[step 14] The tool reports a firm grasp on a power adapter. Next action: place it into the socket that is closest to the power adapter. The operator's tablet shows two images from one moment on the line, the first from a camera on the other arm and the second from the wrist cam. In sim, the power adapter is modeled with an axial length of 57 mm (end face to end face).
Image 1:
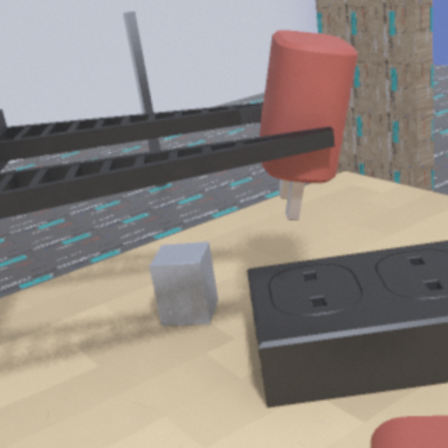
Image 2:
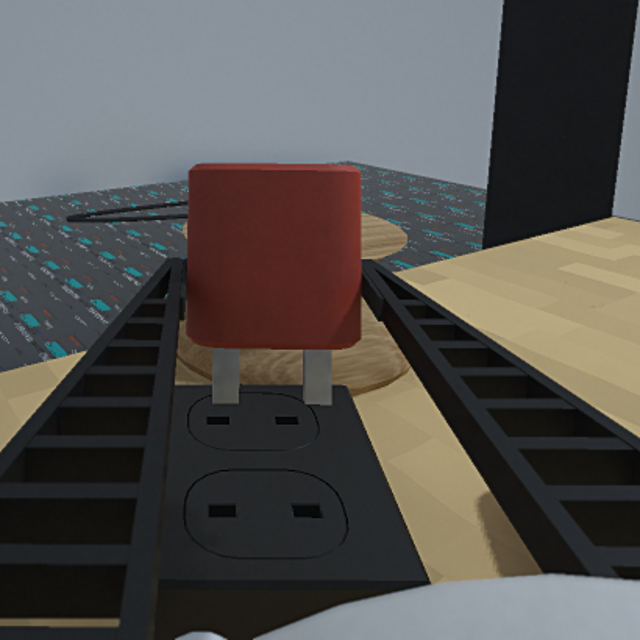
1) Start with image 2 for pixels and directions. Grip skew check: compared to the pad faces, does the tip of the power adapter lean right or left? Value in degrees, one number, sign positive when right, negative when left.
-1

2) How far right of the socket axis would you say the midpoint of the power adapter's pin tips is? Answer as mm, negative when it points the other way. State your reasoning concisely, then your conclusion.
Tip at (271, 403), socket at (264, 509)
Gap along the axis ≈ 33.8 mm
Pushed straight in, it lands at (268, 527)
Its miss has a component of 4.0 px right
Scale that way ≈ 3.96 px/mm
Offset = 4.0 / 3.96 = 1.0 mm
=> 1.0

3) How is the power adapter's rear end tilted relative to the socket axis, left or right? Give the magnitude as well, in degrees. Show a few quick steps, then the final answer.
Tip at (271, 403)
50 mm back along its center line: (272, 195)
If it were straight, that would be at (276, 200)
The difference has a component of 3.7 px left
At about 4.28 px/mm, that's 3.7 / 4.28 = 0.9 mm
Its rear end leans asin(0.9 / 50) = 1° that way, so its tip points right
=> left, 1°

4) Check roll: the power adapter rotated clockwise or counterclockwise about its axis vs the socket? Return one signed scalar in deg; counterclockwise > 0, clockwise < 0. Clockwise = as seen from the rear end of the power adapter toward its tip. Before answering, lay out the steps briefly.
Across its tip, its midline runs from (212, 402) to (330, 404)
Matched to the socket, that would run from (212, 402) to (330, 404)
So it's rolled about 0°
=> 0

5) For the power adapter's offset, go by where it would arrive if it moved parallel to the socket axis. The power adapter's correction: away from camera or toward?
Away from the camera.

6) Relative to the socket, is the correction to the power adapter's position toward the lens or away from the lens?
Away from the lens

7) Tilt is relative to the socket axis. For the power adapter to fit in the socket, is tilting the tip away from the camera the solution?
Yes

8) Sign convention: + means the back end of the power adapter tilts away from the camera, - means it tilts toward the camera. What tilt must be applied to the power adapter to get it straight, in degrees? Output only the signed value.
-14
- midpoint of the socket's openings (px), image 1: (314, 288)
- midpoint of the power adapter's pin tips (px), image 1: (288, 206)
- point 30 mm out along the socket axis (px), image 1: (307, 213)
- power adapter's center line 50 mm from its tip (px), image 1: (310, 61)
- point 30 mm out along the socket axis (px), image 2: (267, 403)
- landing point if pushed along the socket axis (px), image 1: (297, 290)

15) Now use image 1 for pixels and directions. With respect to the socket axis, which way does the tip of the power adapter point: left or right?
left

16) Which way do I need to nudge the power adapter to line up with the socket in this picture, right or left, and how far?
Right, 6.4 mm

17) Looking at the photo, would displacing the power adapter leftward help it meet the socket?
No
